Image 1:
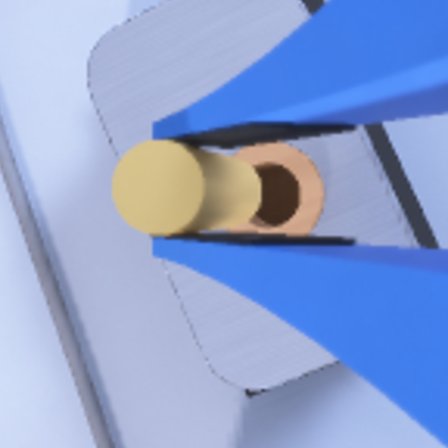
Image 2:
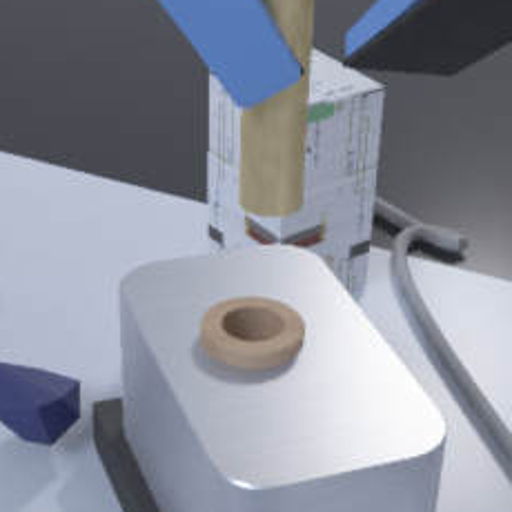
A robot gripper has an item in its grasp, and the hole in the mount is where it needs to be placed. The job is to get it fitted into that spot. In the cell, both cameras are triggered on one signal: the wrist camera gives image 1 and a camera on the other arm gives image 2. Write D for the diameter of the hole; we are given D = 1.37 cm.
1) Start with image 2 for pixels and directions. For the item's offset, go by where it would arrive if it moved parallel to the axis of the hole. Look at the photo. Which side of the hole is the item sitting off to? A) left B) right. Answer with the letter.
B

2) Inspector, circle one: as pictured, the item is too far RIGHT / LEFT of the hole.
Right

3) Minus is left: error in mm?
2.8 mm
